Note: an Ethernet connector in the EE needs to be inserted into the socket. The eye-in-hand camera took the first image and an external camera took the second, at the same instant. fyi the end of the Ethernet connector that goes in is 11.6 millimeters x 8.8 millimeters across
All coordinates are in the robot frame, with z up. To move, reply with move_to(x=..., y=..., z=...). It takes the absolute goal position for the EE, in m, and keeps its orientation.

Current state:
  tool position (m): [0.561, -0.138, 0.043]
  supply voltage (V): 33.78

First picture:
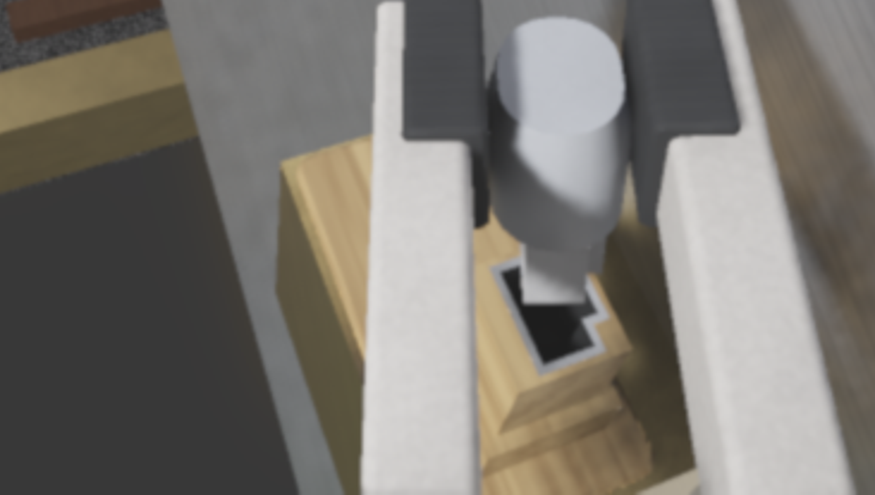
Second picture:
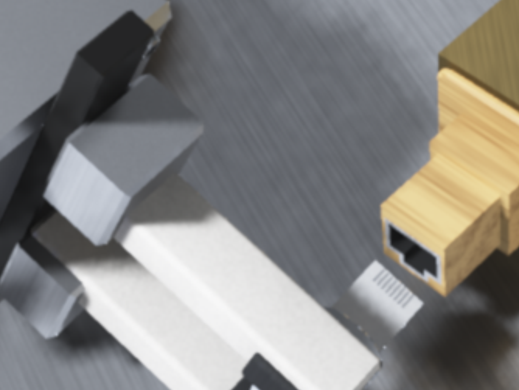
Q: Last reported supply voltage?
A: 33.78 V
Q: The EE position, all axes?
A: [0.561, -0.138, 0.043]
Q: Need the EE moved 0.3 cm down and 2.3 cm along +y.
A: move_to(x=0.561, y=-0.115, z=0.040)
